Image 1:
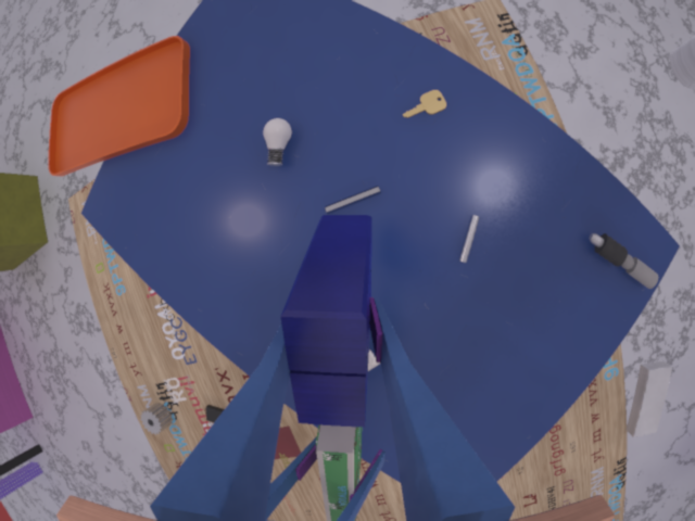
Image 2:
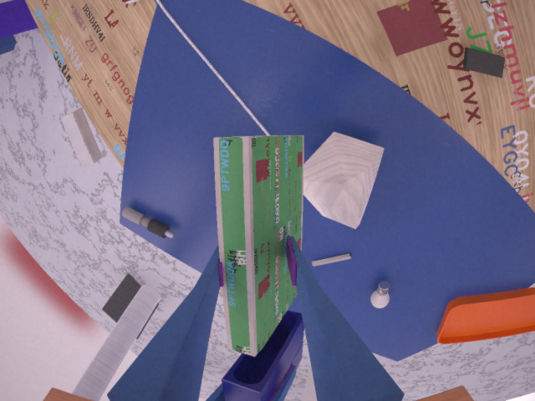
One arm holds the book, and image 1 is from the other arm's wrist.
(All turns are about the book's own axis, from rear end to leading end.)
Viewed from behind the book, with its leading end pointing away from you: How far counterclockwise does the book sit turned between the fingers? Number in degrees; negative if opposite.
-25

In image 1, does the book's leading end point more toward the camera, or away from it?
toward

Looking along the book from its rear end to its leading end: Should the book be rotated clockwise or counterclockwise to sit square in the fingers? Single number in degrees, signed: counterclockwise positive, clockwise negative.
25

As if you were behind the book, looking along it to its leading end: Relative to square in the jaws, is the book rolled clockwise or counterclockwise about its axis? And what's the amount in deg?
25° clockwise
